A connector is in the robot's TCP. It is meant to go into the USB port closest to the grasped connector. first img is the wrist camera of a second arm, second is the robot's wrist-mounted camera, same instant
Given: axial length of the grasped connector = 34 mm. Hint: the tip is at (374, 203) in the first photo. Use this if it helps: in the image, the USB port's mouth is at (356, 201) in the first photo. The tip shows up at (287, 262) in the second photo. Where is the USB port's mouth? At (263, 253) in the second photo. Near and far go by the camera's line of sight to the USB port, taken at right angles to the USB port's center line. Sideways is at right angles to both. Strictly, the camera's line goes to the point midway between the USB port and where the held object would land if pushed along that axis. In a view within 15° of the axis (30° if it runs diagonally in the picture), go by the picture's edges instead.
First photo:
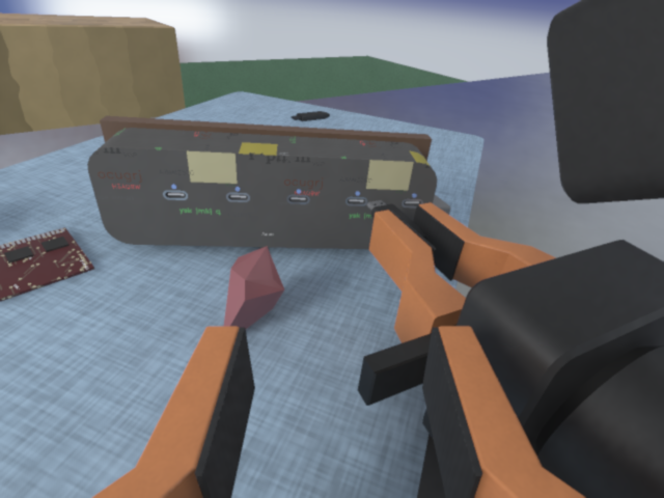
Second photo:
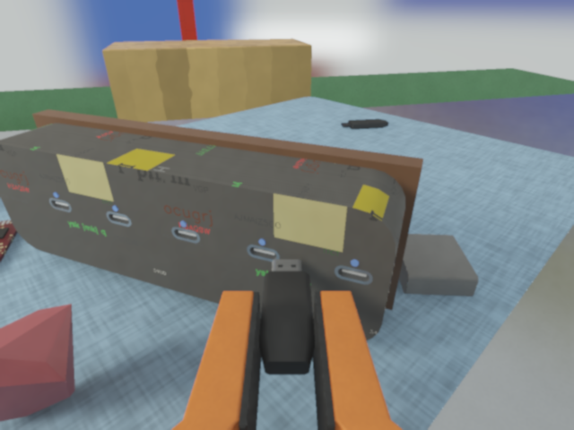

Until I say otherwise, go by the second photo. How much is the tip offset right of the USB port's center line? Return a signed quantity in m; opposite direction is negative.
0.007
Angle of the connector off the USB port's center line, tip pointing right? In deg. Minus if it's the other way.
-19
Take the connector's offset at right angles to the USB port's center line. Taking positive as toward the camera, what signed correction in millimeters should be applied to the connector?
-4 mm
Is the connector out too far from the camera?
No
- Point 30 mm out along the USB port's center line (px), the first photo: (366, 236)
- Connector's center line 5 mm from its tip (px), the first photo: (379, 208)
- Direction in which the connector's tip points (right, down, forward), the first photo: [-0.44, -0.53, 0.72]
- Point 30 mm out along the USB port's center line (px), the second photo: (208, 327)
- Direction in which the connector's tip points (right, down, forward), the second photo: [0.00, -0.52, 0.85]
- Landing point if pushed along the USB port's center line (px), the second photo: (288, 258)
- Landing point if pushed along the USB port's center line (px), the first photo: (373, 201)
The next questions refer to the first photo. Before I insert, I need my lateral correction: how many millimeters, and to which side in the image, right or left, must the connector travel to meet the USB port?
8 mm, left
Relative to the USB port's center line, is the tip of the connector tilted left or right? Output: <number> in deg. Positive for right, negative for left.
-19
